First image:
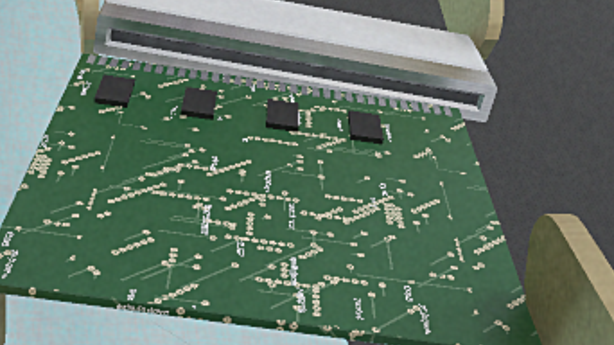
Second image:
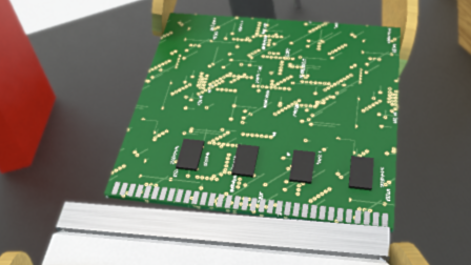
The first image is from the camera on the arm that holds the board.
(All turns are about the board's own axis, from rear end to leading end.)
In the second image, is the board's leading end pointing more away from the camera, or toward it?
toward
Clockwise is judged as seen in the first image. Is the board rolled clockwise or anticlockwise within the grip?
clockwise
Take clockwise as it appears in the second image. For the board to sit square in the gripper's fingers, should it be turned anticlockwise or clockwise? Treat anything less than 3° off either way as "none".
clockwise
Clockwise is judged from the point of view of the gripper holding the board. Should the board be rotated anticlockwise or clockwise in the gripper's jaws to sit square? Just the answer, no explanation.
anticlockwise
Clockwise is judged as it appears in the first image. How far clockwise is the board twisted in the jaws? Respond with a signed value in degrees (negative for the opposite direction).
10
